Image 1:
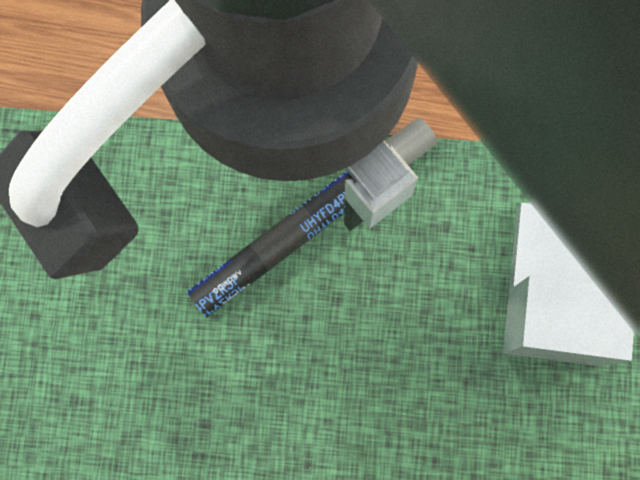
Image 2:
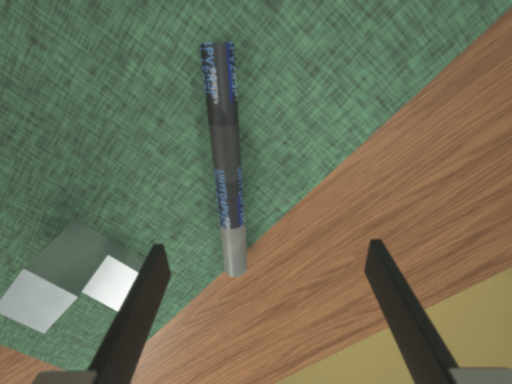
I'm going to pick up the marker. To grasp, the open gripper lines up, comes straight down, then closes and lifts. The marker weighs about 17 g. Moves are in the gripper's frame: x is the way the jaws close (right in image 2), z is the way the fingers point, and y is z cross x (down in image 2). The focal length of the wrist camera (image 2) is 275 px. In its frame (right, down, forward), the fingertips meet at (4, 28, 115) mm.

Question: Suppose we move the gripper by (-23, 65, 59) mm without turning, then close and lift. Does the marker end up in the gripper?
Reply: Yes
